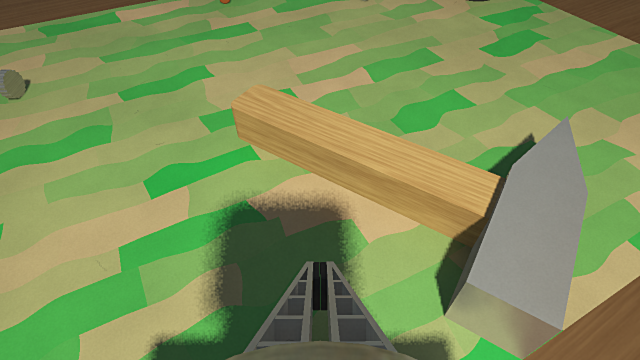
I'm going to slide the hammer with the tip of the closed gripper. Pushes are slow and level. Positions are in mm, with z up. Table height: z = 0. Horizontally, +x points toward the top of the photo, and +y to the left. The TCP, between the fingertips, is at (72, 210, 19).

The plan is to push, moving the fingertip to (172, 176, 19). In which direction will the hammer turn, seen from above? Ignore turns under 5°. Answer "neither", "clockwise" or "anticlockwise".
clockwise
